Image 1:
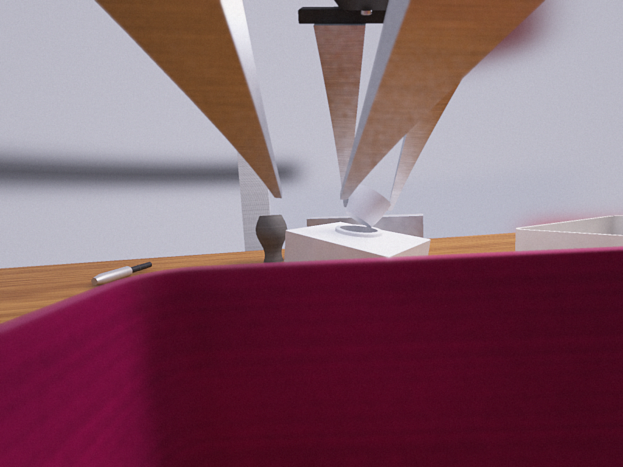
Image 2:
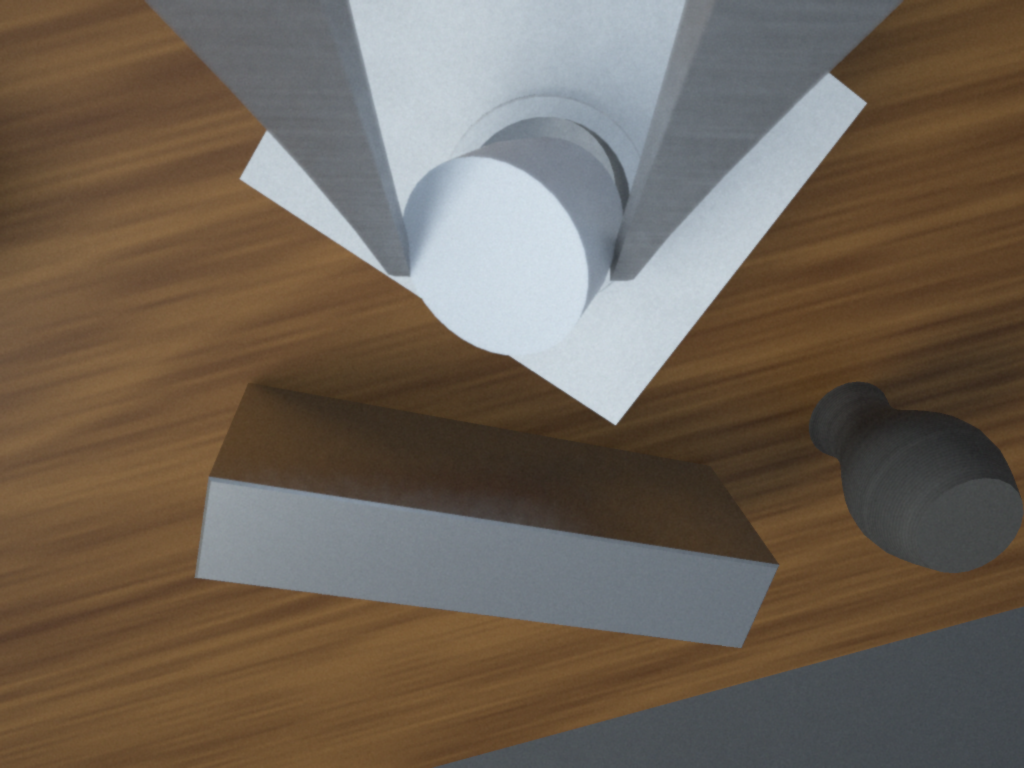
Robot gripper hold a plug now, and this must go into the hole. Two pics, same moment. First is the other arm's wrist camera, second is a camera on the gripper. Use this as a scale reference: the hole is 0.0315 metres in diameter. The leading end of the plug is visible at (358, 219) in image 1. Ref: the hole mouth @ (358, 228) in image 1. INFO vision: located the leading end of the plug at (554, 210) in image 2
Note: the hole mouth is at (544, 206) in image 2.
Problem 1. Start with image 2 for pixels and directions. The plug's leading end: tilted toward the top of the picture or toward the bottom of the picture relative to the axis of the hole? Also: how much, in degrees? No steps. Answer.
Up, 14°

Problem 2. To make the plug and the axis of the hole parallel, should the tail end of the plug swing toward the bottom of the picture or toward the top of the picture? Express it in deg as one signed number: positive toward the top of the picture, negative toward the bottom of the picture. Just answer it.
14

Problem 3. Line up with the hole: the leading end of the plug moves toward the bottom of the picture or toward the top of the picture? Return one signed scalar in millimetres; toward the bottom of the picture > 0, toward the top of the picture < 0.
0.3

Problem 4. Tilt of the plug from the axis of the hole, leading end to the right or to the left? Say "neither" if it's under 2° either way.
Right

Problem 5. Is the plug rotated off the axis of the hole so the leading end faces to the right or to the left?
Right
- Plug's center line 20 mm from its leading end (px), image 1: (371, 199)
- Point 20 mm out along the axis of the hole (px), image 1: (361, 204)
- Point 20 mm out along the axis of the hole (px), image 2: (549, 221)
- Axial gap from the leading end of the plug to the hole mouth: 7.8 mm
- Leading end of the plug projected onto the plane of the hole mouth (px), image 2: (552, 205)
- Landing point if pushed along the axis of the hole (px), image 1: (357, 228)

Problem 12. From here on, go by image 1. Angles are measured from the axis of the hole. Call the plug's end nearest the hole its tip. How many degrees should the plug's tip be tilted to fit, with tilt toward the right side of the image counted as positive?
26°
